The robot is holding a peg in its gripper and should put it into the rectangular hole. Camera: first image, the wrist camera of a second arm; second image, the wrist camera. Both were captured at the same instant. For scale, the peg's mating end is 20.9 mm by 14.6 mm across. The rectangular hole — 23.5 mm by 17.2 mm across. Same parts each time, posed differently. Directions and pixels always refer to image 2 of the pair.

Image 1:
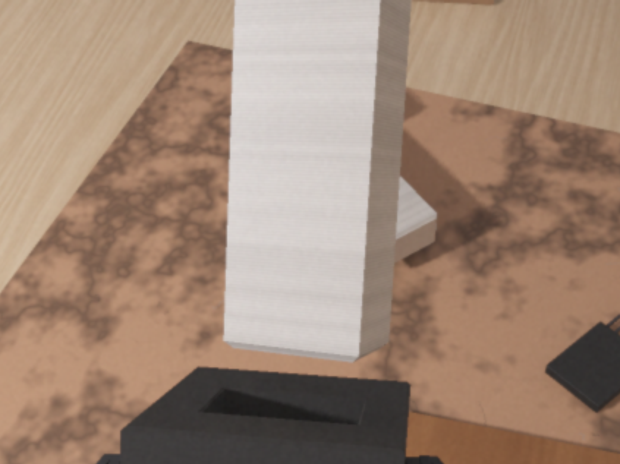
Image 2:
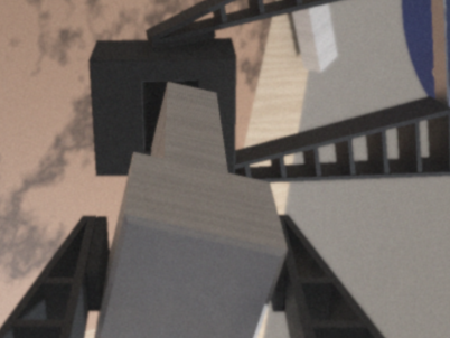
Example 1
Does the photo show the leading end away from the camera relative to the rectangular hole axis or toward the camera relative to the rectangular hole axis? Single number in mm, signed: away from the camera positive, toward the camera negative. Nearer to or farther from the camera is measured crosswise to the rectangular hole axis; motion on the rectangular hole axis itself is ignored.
-3
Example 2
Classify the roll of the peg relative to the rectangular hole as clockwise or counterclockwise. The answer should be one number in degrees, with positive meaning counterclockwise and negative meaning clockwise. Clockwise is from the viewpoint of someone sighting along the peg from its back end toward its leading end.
-14
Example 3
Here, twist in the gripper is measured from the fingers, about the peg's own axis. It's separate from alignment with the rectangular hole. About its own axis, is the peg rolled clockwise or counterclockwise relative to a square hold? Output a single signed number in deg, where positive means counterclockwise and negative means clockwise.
-14

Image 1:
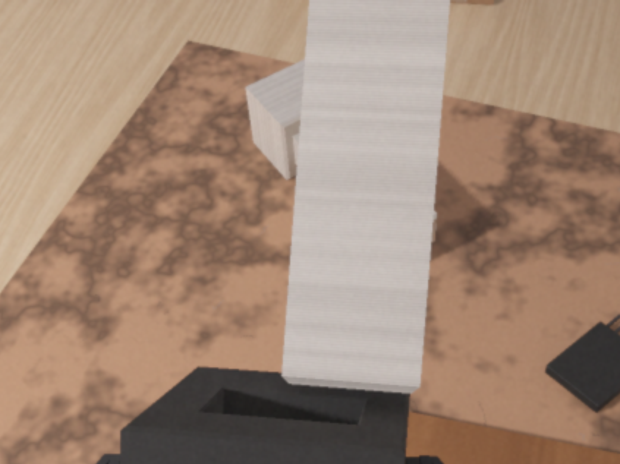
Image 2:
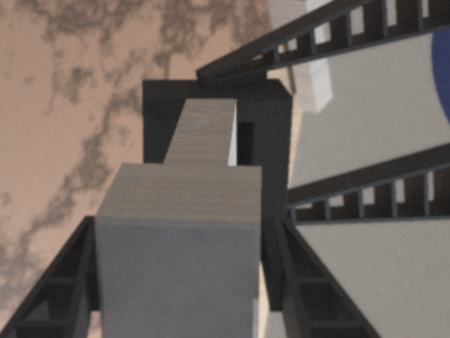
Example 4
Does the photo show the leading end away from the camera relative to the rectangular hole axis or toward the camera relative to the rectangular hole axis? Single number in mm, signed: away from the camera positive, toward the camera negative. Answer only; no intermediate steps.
-11
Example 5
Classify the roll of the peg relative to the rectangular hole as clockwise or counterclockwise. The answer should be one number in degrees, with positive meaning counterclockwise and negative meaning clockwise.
1
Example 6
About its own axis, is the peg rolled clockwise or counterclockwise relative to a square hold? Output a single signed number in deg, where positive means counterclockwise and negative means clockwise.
0

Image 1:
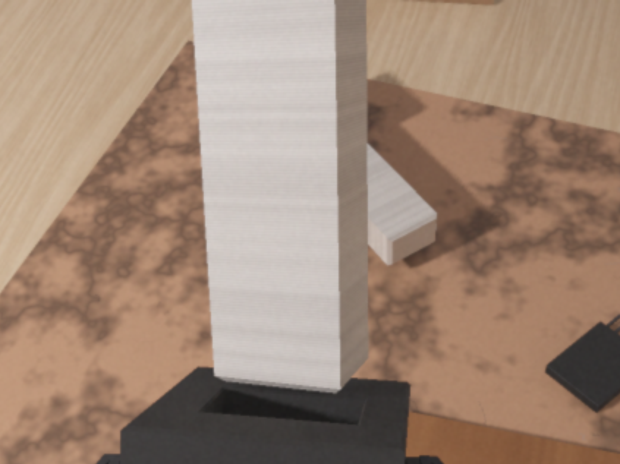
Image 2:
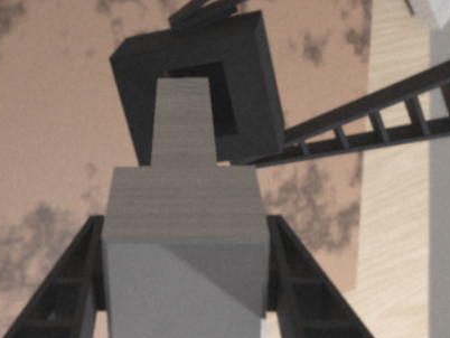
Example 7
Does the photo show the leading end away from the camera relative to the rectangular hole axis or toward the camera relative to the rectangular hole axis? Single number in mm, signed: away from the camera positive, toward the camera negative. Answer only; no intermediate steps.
3
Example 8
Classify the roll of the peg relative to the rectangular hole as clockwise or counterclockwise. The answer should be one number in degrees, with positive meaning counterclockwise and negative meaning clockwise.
-13
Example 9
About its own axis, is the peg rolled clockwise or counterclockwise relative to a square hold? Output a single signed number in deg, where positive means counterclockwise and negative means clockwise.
0

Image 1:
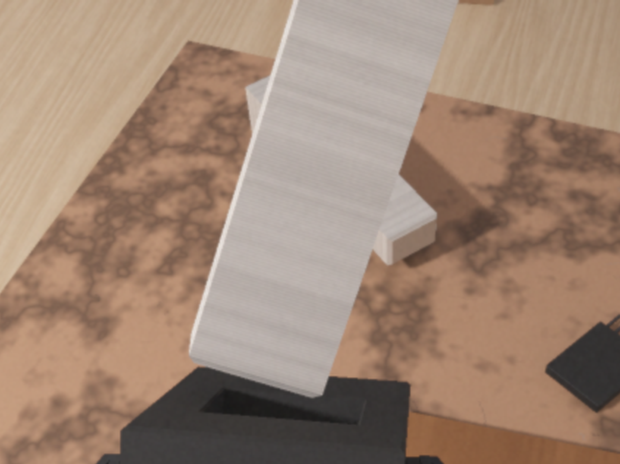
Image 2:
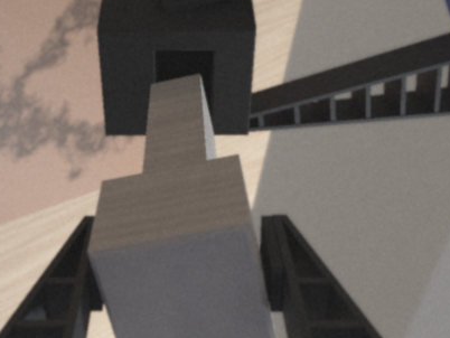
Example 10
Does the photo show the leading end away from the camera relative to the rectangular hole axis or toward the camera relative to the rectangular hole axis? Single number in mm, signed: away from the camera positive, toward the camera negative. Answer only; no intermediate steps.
6
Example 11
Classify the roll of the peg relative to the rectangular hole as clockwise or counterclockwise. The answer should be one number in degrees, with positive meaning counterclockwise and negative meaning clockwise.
13
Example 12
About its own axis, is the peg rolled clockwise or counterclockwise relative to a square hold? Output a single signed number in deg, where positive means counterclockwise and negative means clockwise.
12
